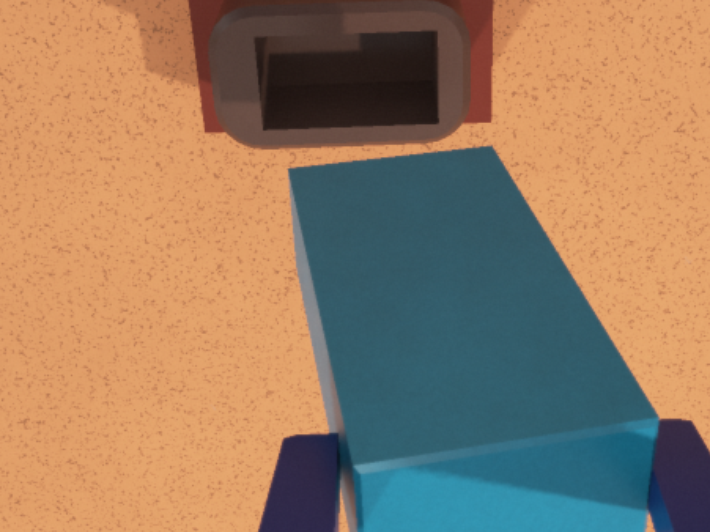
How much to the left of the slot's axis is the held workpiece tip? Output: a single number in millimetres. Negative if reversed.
-8.3
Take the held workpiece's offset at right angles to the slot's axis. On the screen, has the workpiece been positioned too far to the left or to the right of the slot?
It has been positioned too far to the right.
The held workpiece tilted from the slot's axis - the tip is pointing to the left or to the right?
left
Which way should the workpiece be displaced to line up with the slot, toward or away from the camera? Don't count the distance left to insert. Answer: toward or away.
toward
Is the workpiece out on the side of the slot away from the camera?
Yes
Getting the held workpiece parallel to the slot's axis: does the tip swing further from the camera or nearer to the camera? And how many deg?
0 degrees
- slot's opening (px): (348, 81)
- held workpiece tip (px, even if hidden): (392, 204)
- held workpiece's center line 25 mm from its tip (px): (420, 278)
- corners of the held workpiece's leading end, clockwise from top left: (291, 169), (486, 147), (485, 236), (299, 259)
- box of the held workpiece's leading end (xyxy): [291, 147, 486, 259]
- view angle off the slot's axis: 23 degrees
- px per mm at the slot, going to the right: 4.7
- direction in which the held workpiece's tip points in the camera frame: [-0.20, -0.46, 0.87]
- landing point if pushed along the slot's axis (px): (388, 113)
